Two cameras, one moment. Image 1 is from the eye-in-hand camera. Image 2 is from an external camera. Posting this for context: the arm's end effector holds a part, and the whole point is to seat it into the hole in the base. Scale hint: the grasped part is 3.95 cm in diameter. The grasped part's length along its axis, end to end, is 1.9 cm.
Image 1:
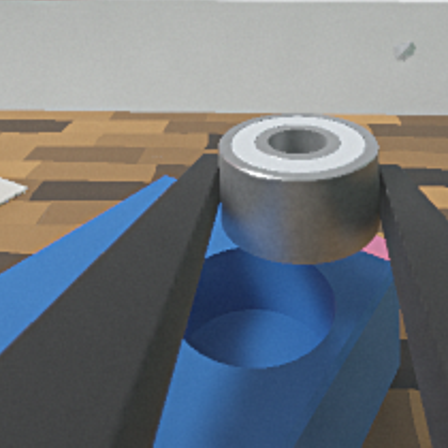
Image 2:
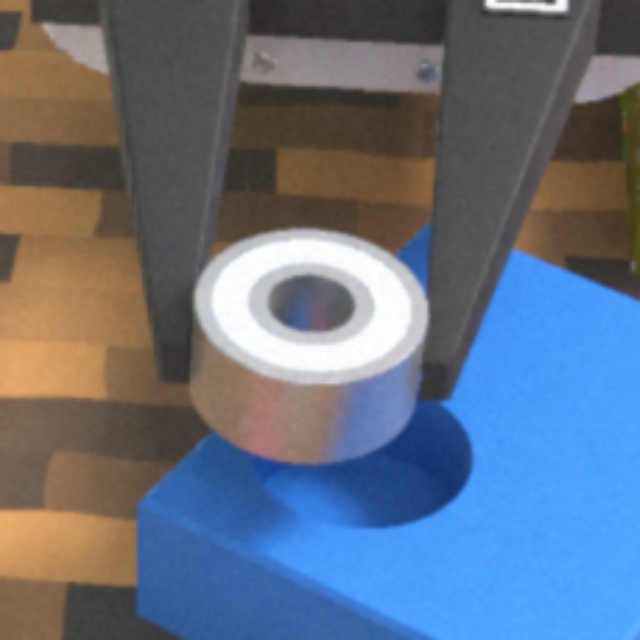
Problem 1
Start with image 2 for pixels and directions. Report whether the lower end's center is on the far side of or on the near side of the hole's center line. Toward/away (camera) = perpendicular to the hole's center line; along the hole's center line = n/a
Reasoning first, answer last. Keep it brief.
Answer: Image 2: lower end at x=303, y=384, hole at x=361, y=451
Image 1: lower end at x=299, y=213, hole at x=253, y=298
Let g be the gap along the axis, d the offset away from image 2's camera, and s the offset to the right in image 2
s ≈ -11.2 mm
In image 2 it looks 10.8 mm out along the axis: 0.74 g + 0.68 d + 0.01 s = 10.8
In image 1 it looks 17.5 mm out along the axis: 0.8 g - 0.6 d + 0.05 s = 17.5
Solving: g = 19.1 mm, d = -4.7 mm
=> Near side

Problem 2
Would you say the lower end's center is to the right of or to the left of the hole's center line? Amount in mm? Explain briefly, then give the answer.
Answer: Lower end at x=303, y=384, hole at x=361, y=451
Gap along the axis ≈ 19.1 mm
Pushed straight in, it lands at x=298, y=464
Its miss has a component of 62.5 px left
Scale that way ≈ 5.59 px/mm
Offset = 62.5 / 5.59 = 11.2 mm
=> Left, 11.2 mm
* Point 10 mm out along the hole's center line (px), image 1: x=253, y=259
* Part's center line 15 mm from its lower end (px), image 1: x=297, y=155
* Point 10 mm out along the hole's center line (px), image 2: x=365, y=410
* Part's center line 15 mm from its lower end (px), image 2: x=309, y=319
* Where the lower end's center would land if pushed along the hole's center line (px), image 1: x=299, y=287
